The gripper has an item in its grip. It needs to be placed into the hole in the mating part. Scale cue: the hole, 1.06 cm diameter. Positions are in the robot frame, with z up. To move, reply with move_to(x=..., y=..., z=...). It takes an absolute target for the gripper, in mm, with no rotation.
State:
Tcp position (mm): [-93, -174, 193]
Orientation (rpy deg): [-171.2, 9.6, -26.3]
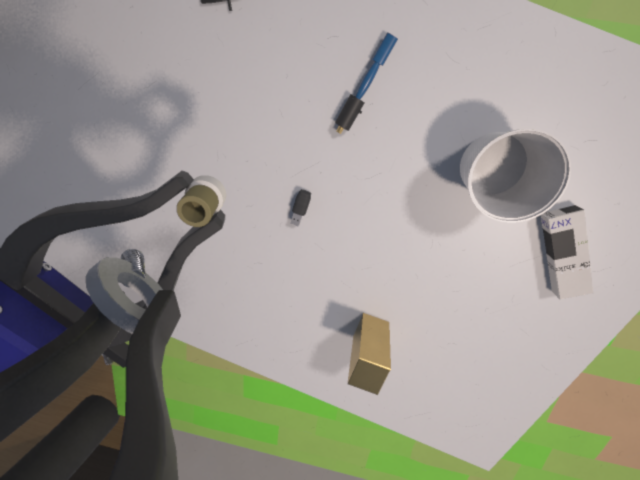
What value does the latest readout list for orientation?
[-171.2, 9.6, -26.3]
